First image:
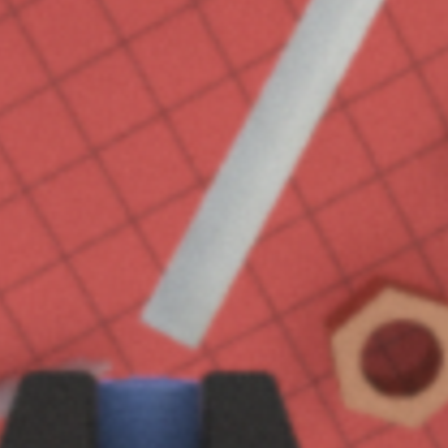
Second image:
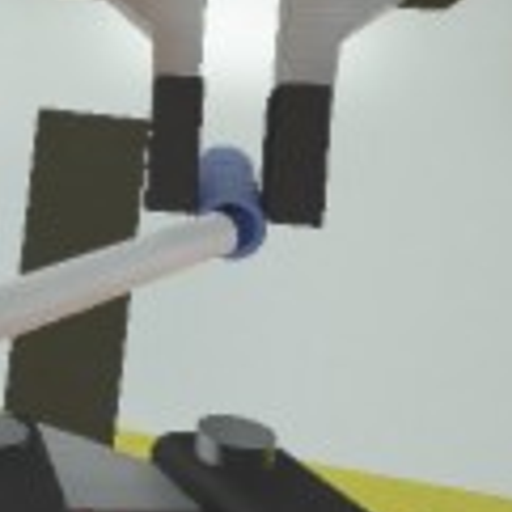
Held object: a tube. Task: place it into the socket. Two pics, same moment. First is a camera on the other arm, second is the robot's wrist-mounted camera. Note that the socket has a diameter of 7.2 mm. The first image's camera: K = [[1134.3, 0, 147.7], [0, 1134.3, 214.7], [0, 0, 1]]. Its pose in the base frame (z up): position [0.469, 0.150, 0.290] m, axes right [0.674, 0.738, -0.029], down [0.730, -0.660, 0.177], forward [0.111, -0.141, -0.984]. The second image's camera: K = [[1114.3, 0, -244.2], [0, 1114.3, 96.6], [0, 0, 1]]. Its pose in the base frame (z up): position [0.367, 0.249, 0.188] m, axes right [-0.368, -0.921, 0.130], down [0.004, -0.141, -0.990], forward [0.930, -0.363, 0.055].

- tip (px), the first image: (167, 334)
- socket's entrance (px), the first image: (148, 381)
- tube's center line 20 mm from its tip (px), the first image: (266, 150)
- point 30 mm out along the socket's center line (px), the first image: (148, 68)
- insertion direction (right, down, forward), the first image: [0.00, 1.00, -0.07]
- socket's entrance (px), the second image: (230, 227)
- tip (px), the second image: (216, 233)
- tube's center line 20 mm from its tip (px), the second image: (140, 261)
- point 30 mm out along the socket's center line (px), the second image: (236, 291)
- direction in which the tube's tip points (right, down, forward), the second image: [0.76, -0.10, 0.64]
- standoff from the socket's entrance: 4.4 mm
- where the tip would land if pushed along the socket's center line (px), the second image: (216, 225)
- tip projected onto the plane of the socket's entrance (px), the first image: (167, 381)
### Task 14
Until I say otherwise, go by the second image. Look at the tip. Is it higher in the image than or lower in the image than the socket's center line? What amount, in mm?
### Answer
0.1 mm higher
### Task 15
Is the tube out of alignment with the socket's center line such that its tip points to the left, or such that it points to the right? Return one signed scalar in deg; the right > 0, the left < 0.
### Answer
28
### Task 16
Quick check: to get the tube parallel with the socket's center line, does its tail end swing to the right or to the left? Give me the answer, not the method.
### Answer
right
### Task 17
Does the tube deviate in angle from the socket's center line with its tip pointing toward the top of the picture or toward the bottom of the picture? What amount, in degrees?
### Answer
0°
